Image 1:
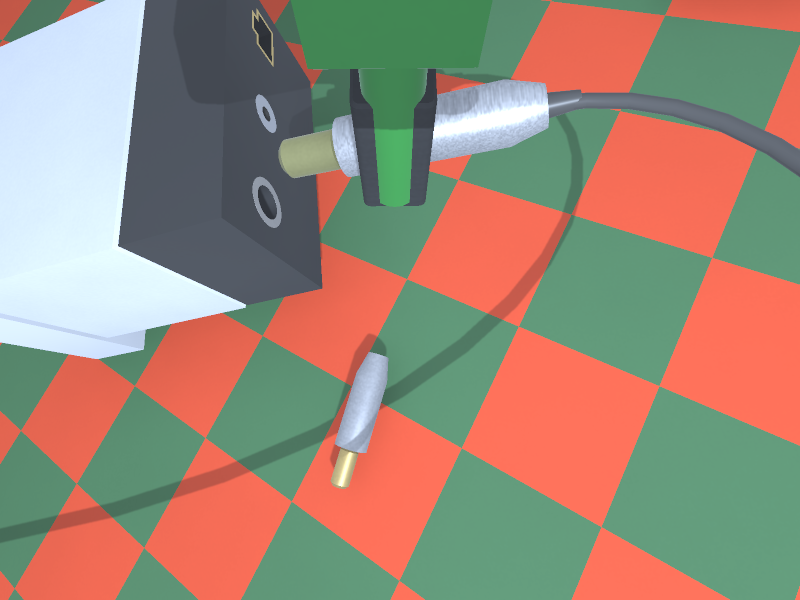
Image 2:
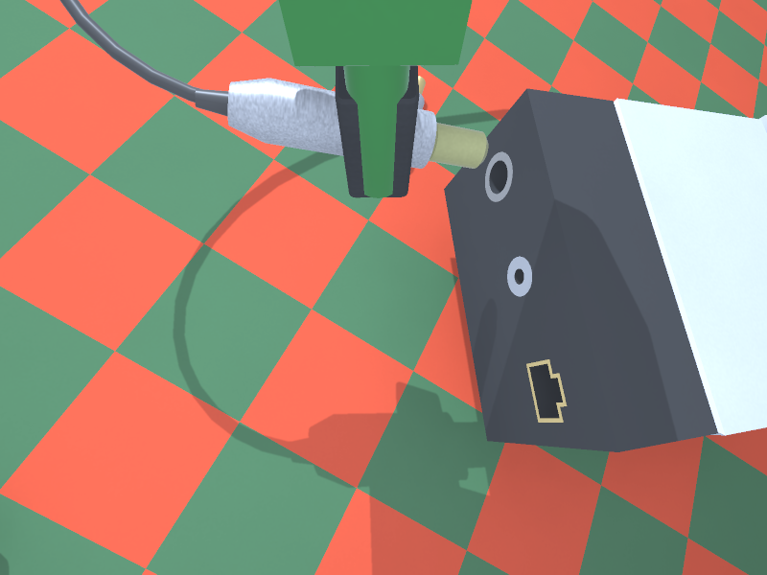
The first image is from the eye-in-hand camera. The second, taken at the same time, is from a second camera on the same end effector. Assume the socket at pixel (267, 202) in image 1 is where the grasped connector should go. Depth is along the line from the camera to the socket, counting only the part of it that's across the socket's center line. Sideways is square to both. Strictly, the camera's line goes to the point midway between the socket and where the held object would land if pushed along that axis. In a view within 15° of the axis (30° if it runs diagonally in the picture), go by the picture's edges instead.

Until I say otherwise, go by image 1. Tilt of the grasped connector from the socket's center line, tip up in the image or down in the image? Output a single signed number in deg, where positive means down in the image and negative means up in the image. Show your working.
Tip at (285, 160)
50 mm back along its center line: (520, 111)
If it were straight, that would be at (516, 90)
The difference has a component of 21.6 px down in the image
At about 5.59 px/mm, that's 21.6 / 5.59 = 3.9 mm
Its rear end leans asin(3.9 / 50) = 4° that way, so its tip points up in the image
So: -4

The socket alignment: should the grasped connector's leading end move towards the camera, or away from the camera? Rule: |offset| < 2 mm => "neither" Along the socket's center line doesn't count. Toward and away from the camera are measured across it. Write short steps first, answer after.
Image 1: tip at (285, 160), socket at (267, 202)
Image 2: tip at (481, 151), socket at (498, 177)
Let g be the gap along the axis, d the offset away from image 1's camera, and s the offset downward in image 1
s ≈ -7.9 mm
In image 1 it looks 6.6 mm out along the axis: 0.9 g + 0.45 d + 0.02 s = 6.6
In image 2 it looks -5.6 mm across the axis (down is positive): 0.95 d - 0.31 s = -5.6
Solving: g = 11.7 mm, d = -8.5 mm
So: away

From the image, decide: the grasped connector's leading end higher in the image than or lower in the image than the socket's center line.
higher

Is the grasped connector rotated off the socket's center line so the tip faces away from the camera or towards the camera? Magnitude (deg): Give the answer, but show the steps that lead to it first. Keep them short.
If it were straight, the grasped connector would be seen about 67° from end-on
It's seen about 63° from end-on
Its rear end leans 67 - 63 = 4° towards the camera, so its tip points away from the camera
So: 4 degrees away

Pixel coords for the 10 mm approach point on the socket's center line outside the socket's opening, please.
(303, 192)

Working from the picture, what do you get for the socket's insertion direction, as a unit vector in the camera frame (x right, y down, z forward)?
[-0.95, 0.19, 0.23]

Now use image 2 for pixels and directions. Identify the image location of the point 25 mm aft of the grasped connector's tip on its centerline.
(377, 131)

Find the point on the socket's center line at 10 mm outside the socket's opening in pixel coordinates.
(464, 175)

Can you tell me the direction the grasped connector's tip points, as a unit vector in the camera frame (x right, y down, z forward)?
[0.96, 0.07, 0.28]

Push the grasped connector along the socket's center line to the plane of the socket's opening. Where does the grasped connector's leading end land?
(524, 154)

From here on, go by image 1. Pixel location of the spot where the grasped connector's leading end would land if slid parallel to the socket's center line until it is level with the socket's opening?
(239, 174)
